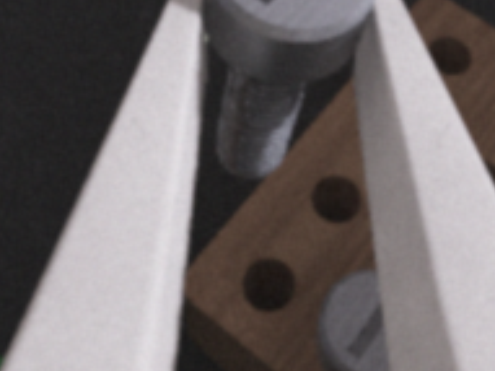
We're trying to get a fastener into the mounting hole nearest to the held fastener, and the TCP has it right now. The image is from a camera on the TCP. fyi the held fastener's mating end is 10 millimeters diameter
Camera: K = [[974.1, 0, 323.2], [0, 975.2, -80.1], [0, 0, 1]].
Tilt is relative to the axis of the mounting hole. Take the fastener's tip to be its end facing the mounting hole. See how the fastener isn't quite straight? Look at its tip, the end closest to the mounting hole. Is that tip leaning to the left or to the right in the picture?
Left

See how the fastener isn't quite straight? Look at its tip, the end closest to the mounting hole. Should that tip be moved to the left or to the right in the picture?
Right

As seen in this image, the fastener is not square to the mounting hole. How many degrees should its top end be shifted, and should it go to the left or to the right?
5 degrees, to the left

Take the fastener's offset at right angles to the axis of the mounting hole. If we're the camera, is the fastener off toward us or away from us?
toward us

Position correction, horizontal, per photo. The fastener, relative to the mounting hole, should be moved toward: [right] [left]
Right

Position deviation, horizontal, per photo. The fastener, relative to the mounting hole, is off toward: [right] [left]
Left
